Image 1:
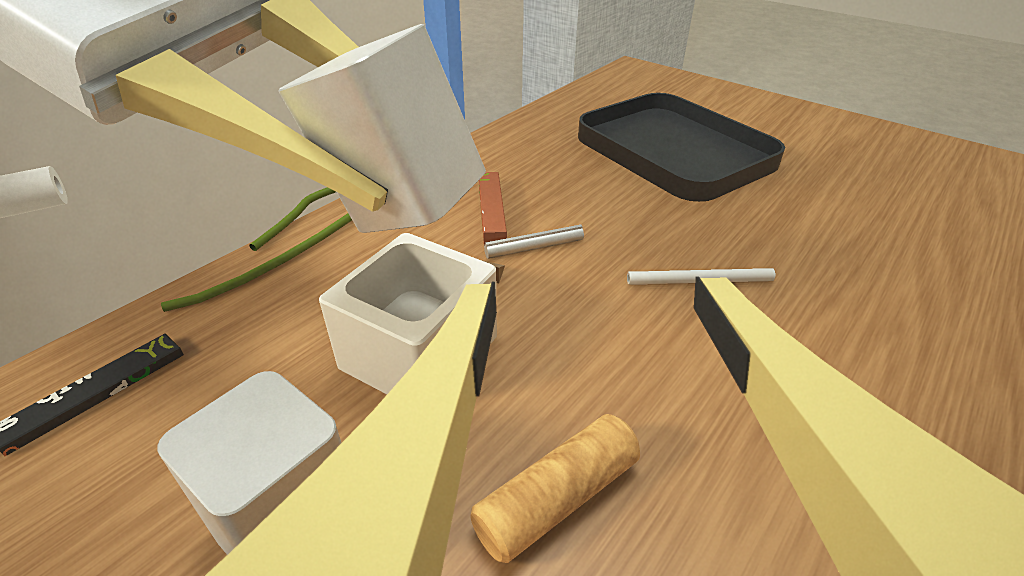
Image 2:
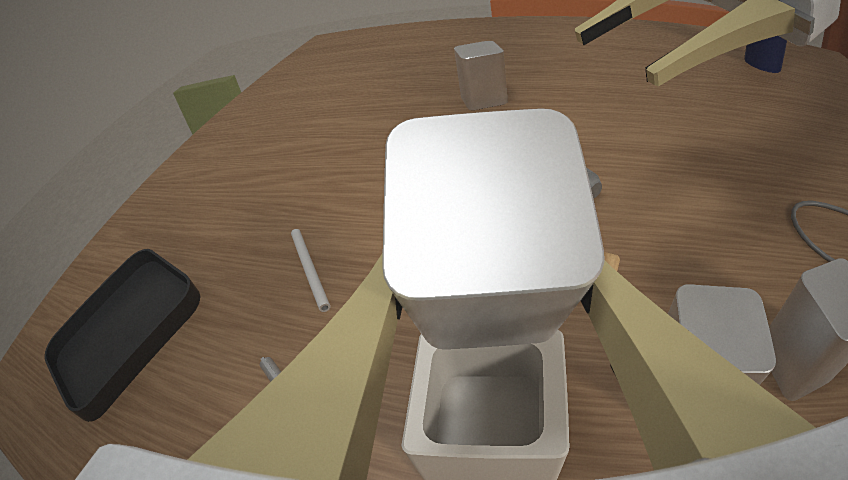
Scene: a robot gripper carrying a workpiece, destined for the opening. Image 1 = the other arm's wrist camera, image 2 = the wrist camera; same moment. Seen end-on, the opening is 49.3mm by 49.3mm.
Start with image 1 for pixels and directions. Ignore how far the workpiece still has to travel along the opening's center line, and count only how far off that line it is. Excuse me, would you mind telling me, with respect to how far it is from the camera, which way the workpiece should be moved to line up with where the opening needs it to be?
Farther from the camera
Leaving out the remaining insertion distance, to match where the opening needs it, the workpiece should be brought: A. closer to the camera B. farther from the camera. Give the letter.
B
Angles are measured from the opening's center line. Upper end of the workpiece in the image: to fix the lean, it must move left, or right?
right
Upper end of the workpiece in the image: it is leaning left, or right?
left
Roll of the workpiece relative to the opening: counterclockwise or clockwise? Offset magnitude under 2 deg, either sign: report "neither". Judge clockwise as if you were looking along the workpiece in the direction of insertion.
counterclockwise
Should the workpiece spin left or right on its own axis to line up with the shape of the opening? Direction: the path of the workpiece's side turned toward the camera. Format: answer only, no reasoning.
left
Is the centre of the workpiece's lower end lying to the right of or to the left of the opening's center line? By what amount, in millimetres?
right, 10.4 mm
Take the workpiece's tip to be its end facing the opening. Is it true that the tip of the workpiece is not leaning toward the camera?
No
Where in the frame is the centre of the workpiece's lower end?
(423, 200)
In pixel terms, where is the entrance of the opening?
(409, 279)
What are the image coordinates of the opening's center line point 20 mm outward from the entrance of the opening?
(405, 246)
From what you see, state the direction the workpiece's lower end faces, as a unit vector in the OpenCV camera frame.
[0.36, 0.80, 0.49]
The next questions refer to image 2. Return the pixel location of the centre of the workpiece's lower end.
(487, 281)
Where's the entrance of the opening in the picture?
(485, 390)
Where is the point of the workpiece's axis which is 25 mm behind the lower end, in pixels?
(487, 254)
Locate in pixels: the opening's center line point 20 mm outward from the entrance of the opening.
(482, 368)
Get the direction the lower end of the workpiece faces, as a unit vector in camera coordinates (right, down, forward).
[0.13, 0.40, 0.91]
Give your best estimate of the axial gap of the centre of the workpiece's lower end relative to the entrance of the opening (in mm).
51.9 mm
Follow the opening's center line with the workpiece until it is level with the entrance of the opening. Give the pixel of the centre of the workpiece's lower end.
(493, 357)
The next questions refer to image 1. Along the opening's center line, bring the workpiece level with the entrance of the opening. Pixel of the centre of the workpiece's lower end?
(433, 294)
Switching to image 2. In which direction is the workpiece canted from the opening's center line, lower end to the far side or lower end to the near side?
far side
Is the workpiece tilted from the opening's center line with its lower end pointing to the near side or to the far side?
far side
